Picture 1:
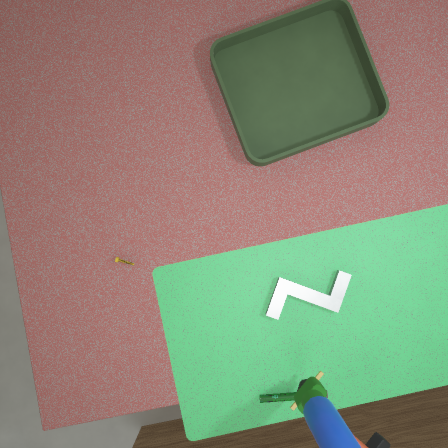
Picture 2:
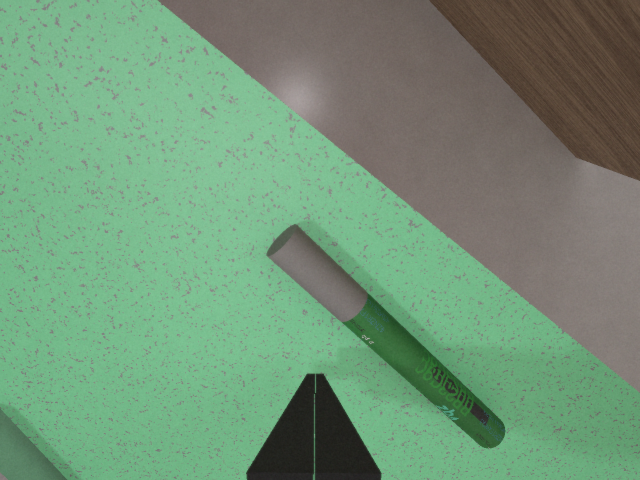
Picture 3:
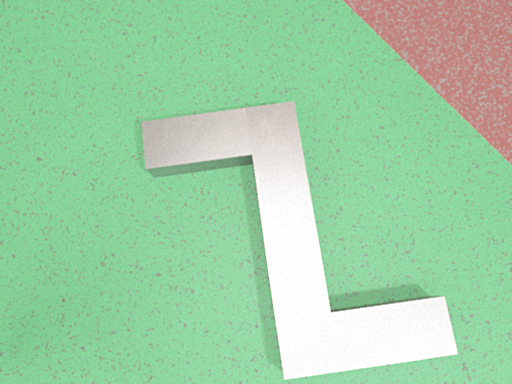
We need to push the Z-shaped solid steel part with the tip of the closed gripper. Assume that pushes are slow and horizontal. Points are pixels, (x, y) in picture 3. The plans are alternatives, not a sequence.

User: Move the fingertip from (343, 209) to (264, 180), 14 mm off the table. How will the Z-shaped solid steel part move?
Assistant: It slides, and turns counterclockwise by about 15° (seen from above).

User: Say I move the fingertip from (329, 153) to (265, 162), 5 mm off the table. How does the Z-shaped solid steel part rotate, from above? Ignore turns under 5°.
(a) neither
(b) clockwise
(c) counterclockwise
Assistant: c

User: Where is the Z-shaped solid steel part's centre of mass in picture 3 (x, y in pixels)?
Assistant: (288, 232)
